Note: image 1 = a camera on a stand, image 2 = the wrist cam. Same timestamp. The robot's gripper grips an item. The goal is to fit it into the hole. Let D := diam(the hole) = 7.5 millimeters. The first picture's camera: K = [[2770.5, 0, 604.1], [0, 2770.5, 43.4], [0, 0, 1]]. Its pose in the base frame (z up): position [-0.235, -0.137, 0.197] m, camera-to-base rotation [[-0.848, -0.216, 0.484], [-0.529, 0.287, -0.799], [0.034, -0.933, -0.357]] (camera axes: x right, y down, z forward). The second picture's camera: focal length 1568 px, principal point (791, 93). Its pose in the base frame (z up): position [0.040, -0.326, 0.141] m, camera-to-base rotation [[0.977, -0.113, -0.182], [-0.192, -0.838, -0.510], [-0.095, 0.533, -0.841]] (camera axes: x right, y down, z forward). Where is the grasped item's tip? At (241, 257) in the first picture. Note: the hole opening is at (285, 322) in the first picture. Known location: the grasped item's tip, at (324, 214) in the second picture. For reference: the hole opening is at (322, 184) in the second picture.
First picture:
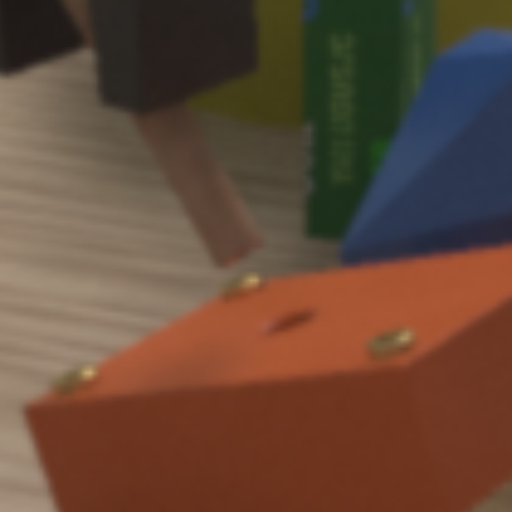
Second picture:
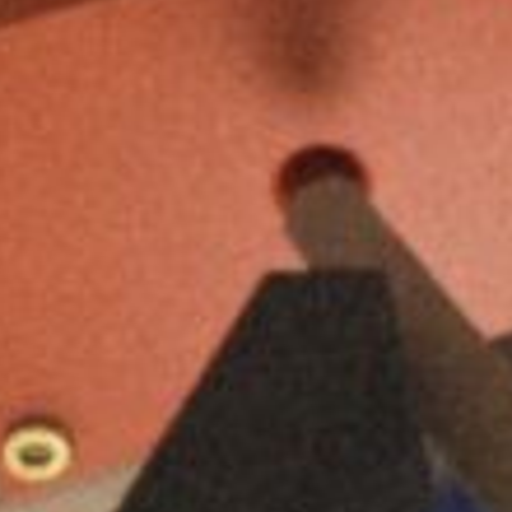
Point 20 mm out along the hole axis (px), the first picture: (239, 180)
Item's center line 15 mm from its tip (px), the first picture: (185, 158)
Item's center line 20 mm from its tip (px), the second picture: (411, 325)
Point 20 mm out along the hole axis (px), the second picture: (328, 309)
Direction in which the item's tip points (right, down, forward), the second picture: [-0.55, -0.36, 0.75]
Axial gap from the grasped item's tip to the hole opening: 10.5 mm
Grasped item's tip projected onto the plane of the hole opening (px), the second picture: (321, 154)
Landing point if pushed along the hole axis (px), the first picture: (266, 331)

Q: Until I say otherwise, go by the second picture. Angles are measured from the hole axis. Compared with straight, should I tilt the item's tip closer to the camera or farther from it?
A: Closer to the camera.

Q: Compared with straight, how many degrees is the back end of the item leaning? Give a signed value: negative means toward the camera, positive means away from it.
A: -4°

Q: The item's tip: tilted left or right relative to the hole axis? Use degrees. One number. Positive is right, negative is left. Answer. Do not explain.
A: -17

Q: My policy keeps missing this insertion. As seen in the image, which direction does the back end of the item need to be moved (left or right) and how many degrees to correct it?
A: Left, 17 degrees

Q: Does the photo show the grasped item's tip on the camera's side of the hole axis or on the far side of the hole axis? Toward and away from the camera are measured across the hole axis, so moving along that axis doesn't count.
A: Camera's side

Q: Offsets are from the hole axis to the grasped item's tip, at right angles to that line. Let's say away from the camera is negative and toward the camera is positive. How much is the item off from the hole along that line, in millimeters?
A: +3.2 mm

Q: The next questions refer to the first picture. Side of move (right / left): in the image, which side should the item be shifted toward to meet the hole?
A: Right

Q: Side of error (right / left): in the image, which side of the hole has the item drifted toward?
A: Left
